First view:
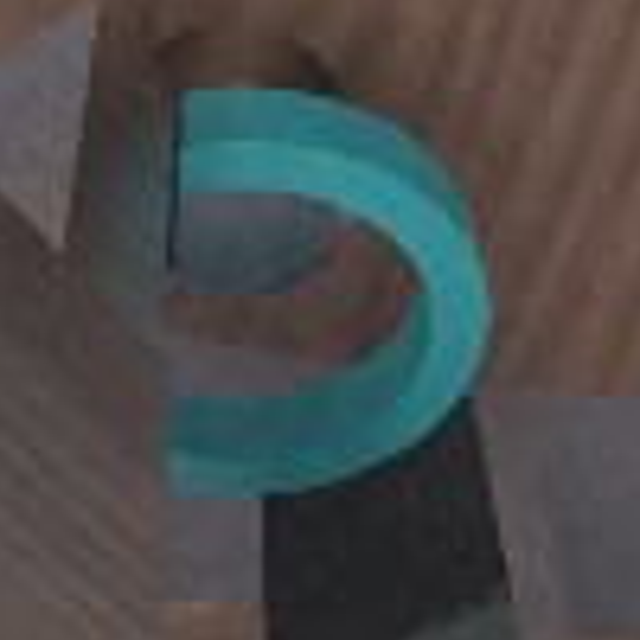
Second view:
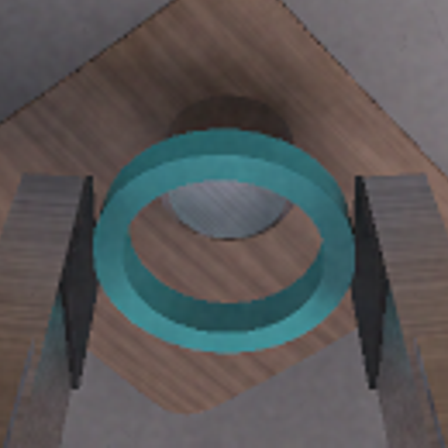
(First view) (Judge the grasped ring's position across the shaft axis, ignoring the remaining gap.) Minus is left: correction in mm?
-0.9 mm
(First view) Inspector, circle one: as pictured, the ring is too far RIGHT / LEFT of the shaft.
Right
